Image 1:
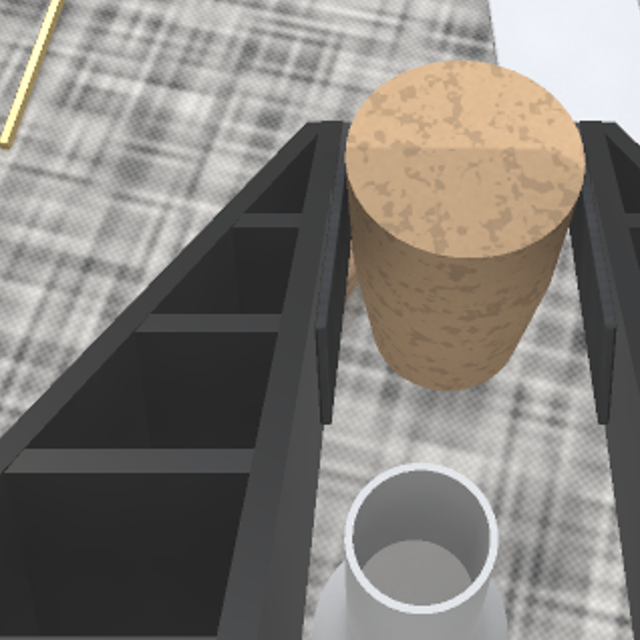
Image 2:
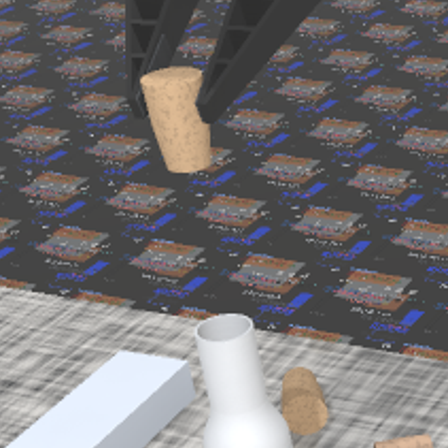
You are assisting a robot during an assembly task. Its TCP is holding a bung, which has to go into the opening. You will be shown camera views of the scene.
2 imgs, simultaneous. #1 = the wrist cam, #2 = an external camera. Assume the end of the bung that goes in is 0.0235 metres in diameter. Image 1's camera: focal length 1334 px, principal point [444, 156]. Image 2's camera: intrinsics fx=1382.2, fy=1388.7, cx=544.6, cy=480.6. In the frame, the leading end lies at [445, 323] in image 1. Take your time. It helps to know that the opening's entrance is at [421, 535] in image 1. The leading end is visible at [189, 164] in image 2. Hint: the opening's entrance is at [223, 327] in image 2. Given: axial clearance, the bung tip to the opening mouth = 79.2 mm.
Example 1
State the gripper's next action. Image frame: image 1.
It's lined up and straight, so slide it straight in.
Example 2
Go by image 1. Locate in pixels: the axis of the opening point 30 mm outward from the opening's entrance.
[429, 471]
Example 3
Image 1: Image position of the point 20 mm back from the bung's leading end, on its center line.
[455, 241]
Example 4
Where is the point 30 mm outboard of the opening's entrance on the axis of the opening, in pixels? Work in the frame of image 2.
[211, 268]
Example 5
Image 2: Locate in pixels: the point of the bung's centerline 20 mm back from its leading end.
[179, 118]
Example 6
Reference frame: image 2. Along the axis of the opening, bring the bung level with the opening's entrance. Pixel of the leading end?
[223, 328]
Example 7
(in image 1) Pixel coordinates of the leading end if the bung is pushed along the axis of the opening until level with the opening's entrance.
[421, 534]
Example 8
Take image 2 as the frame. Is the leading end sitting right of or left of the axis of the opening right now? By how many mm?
0.1 mm left
